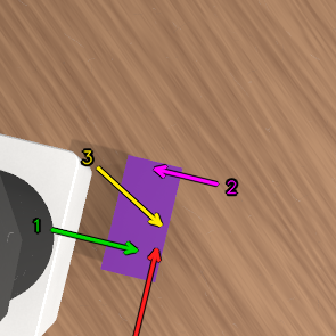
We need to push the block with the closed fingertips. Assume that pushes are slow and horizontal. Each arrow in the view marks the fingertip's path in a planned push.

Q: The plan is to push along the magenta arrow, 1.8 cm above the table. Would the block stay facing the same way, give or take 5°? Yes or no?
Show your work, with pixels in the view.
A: The push goes from [216, 184] to [155, 169].
In the view, it goes mostly left.
The center of mass is at [142, 218].
The push's line passes above the center of mass.
Pushing left, above the center of mass, turns it counterclockwise.
Answer: No
